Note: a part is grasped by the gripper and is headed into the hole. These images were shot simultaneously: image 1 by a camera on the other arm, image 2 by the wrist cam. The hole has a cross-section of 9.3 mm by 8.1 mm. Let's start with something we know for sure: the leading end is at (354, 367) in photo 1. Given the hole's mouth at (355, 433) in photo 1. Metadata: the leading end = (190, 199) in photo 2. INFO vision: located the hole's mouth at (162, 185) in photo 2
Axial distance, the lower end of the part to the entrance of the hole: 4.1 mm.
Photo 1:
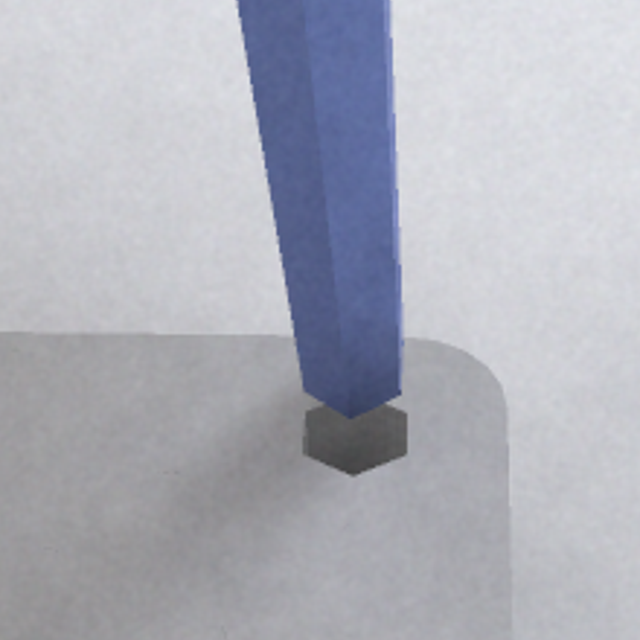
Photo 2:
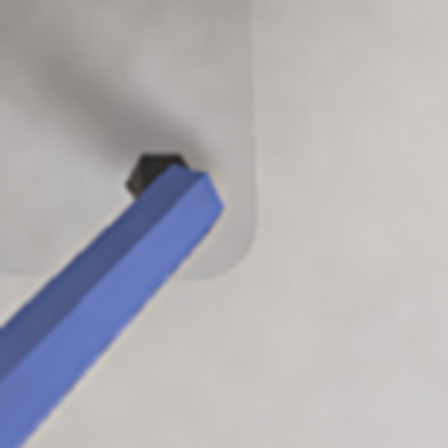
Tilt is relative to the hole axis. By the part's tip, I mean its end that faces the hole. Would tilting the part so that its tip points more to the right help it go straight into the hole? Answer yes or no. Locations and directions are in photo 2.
no

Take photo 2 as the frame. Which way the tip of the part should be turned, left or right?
It should be turned to the left.

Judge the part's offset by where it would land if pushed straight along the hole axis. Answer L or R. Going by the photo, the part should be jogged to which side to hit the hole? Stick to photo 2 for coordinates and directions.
L

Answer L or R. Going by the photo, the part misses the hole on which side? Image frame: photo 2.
R

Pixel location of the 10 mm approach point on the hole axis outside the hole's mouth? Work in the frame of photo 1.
(352, 338)

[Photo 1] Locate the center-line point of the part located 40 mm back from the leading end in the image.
(326, 96)

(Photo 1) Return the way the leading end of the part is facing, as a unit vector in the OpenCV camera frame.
[0.01, 0.34, 0.94]

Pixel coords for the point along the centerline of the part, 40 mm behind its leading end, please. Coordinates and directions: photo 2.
(33, 361)

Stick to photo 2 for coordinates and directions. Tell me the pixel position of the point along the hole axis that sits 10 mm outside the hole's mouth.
(166, 221)

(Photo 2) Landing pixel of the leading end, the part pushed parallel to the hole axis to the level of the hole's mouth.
(187, 185)

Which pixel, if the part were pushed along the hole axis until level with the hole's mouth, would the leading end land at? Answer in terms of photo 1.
(355, 405)

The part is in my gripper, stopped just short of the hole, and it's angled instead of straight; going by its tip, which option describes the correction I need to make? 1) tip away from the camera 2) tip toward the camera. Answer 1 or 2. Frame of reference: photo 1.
2

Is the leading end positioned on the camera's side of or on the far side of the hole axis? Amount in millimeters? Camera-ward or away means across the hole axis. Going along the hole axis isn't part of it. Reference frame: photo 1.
Far side, 3.1 mm
